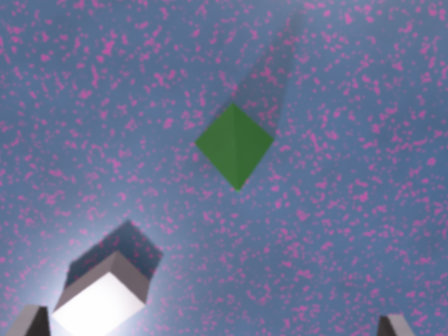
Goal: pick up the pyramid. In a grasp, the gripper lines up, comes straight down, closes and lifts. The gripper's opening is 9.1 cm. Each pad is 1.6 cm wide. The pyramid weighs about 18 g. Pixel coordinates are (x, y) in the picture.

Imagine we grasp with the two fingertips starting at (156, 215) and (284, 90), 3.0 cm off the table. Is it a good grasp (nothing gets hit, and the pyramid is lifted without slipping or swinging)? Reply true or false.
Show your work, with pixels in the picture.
Way in: clear.
The fingers overlap it by 2.7 cm from their tips.
Width at the pads: 1.5 cm
Once gripped, the pads press on it about 15° from head-on.
Weight: about 18 g
Center of mass: (235, 151), 0.5 cm horizontally from the middle of where it's gripped
The pads can hold that.
Answer: true
